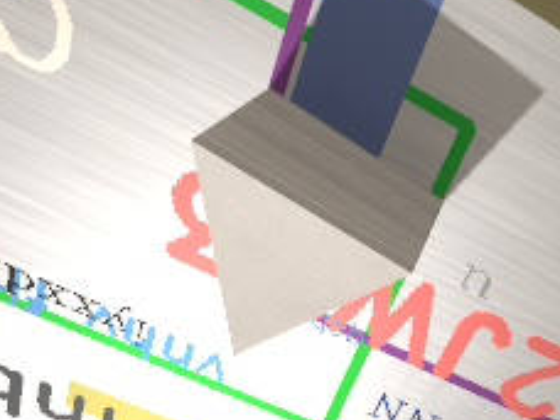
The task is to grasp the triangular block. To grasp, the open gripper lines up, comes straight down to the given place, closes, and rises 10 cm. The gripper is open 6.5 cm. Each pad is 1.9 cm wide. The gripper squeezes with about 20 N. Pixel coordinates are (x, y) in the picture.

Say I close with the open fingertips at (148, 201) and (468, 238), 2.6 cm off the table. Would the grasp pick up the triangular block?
Yes.
